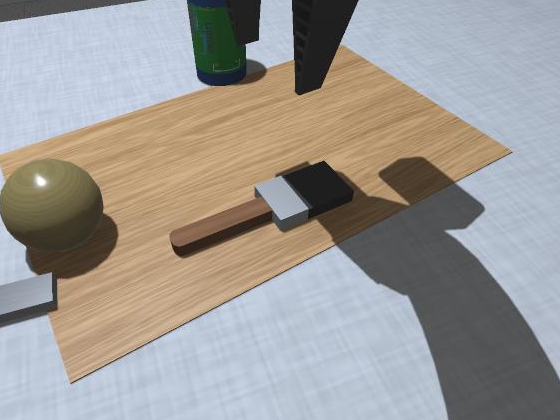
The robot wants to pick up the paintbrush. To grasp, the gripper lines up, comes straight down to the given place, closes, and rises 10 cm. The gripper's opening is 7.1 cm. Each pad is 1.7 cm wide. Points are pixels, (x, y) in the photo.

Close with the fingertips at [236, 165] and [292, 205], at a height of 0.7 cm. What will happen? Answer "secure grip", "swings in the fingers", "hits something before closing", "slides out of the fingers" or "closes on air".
hits something before closing
